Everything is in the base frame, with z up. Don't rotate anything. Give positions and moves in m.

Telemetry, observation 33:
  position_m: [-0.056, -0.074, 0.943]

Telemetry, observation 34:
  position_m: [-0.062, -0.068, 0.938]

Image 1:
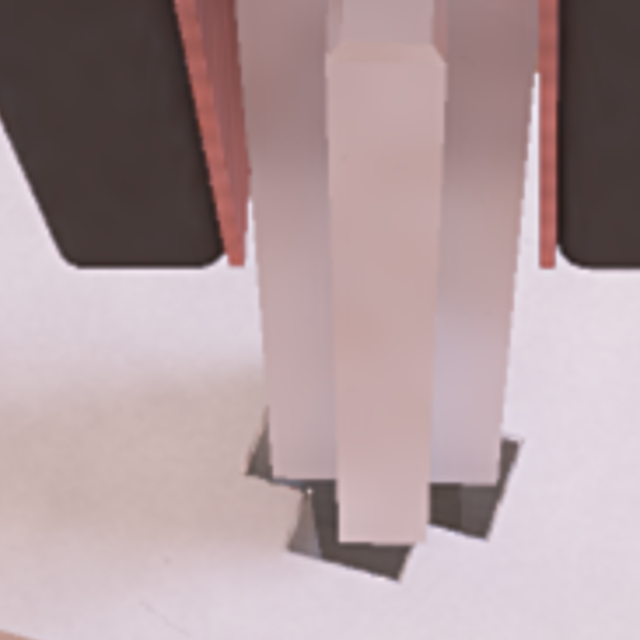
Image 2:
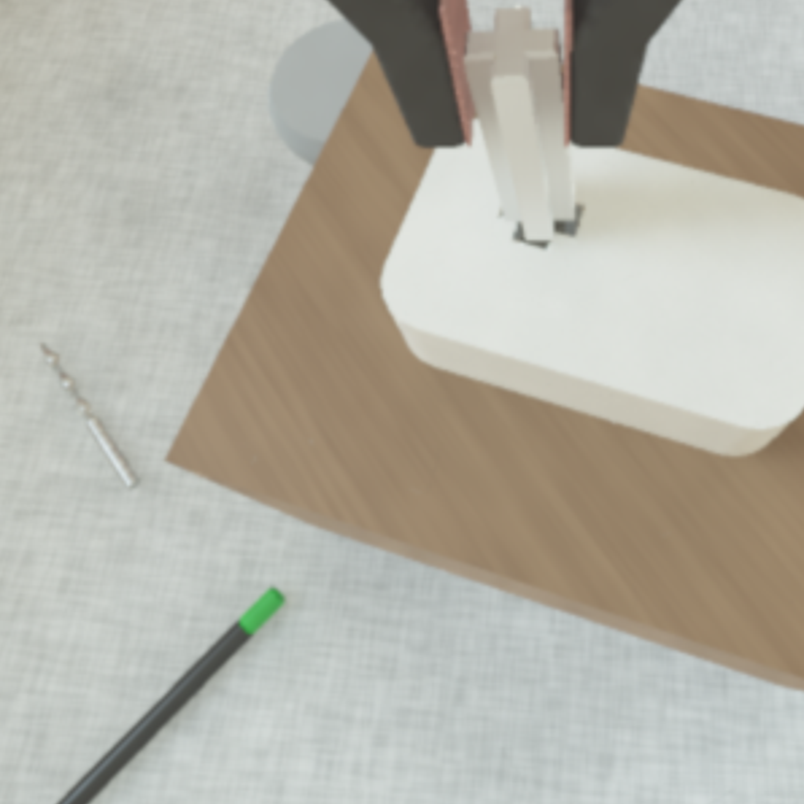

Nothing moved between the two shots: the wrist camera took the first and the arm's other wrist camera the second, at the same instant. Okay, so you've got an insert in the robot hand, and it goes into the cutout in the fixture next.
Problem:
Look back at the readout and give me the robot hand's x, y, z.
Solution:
[-0.062, -0.068, 0.938]
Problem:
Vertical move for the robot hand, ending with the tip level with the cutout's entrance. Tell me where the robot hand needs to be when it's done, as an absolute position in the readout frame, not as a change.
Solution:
[-0.062, -0.068, 0.937]
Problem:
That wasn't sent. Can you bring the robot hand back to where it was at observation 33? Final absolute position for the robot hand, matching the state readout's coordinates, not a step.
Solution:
[-0.056, -0.074, 0.943]
